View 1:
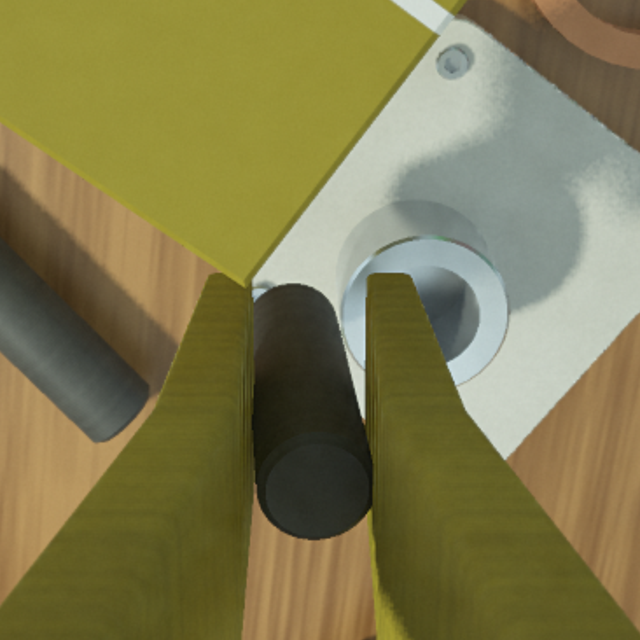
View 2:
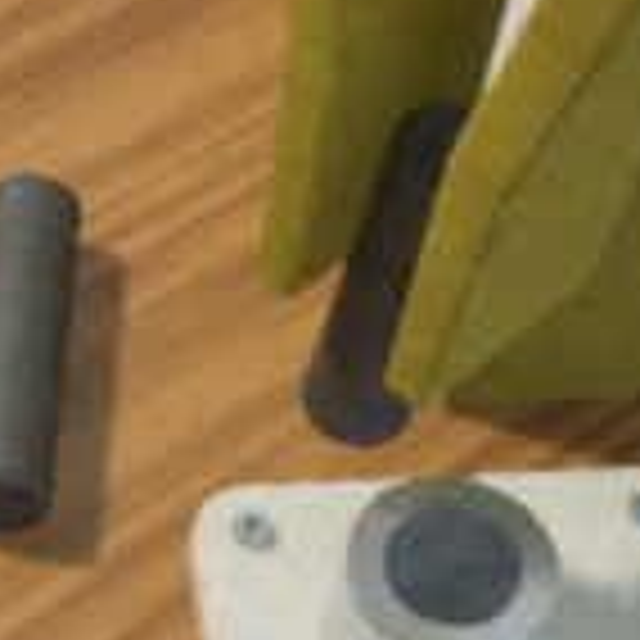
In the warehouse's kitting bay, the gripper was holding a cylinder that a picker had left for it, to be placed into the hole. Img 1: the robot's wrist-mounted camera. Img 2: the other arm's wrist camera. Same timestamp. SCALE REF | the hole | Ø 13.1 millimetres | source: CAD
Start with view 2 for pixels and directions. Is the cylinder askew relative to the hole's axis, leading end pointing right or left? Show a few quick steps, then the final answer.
Leading end at (354, 404)
30 mm back along its center line: (433, 203)
If it were straight, that would be at (416, 192)
The difference has a component of 19.1 px right
At about 12.0 px/mm, that's 19.1 / 12.0 = 1.6 mm
Its tail end leans asin(1.6 / 30) = 3° that way, so its leading end points left
So: left
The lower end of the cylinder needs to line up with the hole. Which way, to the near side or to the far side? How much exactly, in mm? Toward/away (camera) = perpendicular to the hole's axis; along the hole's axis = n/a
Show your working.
View 2: leading end at (354, 404), hole at (452, 566)
View 1: leading end at (291, 323), hole at (425, 317)
Let g be the gap along the axis, d the offset away from view 2's camera, and s the offset to the right in view 2
s ≈ -13.2 mm
In view 2 it looks 10.9 mm out along the axis: 0.57 g + 0.82 d + 0.03 s = 10.9
In view 1 it looks -3.1 mm out along the axis: 0.39 g - 0.9 d - 0.2 s = -3.1
Solving: g = 6.6 mm, d = 9.2 mm
So: 9.2 mm to the near side
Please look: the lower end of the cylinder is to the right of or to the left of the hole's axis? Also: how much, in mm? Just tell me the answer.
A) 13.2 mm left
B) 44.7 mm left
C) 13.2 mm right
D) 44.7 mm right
A
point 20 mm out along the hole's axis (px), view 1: (445, 390)
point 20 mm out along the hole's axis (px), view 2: (499, 439)
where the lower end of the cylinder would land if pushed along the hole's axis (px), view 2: (342, 444)
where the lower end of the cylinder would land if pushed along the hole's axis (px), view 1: (291, 302)
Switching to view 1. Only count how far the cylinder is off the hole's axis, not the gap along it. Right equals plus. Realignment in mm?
15.6 mm
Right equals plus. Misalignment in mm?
-15.6 mm
